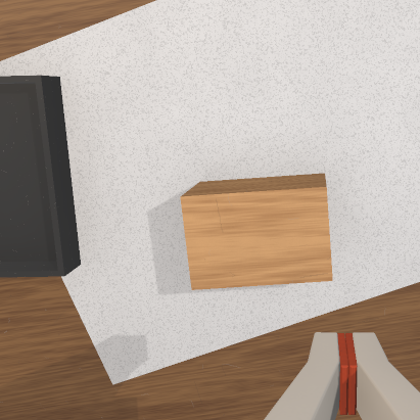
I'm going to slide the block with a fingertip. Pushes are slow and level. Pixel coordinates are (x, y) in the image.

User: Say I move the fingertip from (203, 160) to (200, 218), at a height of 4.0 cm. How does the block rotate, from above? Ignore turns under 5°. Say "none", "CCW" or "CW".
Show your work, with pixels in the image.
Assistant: In the image, it goes mostly down.
The center of mass is at (262, 228). Projected to the push's height, it's at (259, 233).
The push's line passes left of the center of mass.
Pushing down, left of the center of mass, turns it counterclockwise.
Answer: CCW
